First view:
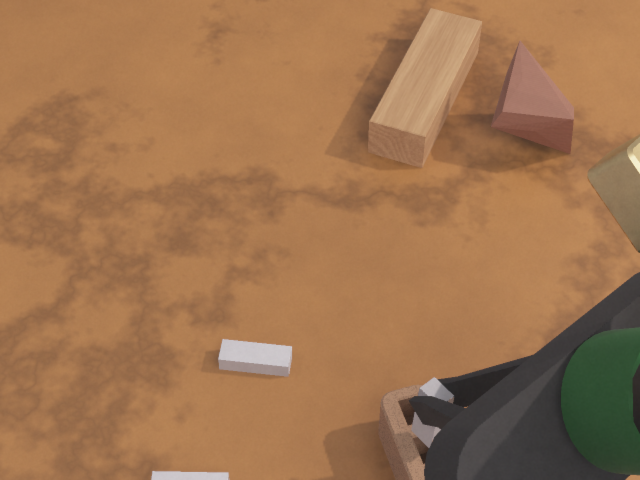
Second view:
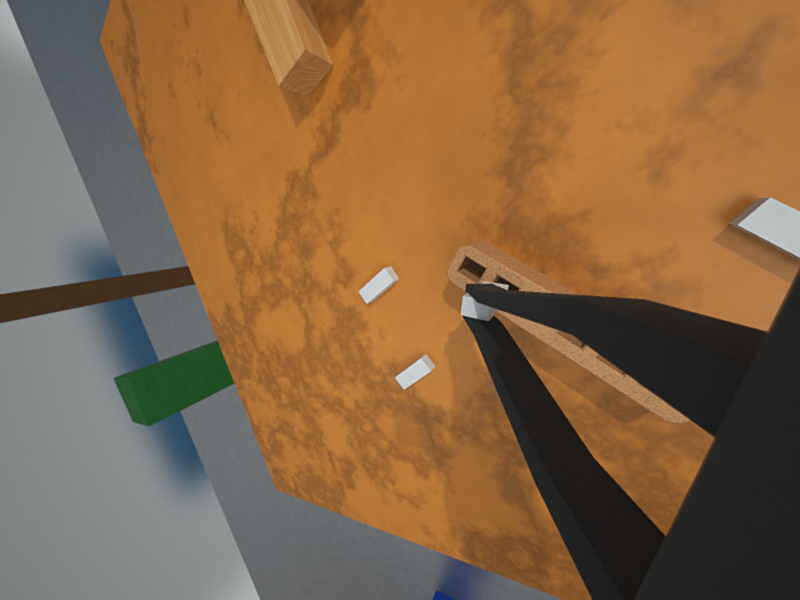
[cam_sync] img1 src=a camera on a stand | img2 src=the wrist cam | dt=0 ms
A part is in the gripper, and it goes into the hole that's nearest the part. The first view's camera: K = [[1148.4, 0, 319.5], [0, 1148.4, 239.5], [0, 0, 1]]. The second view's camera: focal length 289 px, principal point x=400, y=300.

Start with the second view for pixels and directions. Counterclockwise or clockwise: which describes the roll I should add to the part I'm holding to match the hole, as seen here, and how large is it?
Clockwise, 23°.
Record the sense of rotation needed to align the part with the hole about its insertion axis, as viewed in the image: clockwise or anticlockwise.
clockwise
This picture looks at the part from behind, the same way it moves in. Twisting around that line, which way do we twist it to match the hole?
Clockwise.
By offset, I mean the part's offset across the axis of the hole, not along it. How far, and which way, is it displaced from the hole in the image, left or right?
2.5 mm left
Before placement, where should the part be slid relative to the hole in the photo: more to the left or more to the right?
It should be slid more to the right.
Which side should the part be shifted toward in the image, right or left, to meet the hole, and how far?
Right, 2.5 mm
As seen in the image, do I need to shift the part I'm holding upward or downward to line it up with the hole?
downward
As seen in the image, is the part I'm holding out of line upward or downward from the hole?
upward
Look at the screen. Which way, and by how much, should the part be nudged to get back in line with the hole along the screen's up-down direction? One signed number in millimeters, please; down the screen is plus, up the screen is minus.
+0.9 mm
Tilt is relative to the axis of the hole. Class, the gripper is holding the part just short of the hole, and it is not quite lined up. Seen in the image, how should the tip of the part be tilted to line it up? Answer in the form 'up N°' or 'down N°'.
up 2°
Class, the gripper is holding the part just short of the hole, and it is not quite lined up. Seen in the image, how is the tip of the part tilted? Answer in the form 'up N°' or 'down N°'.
down 2°
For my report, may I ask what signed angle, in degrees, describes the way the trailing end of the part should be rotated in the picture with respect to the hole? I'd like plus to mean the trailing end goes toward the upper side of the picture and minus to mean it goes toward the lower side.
-2°
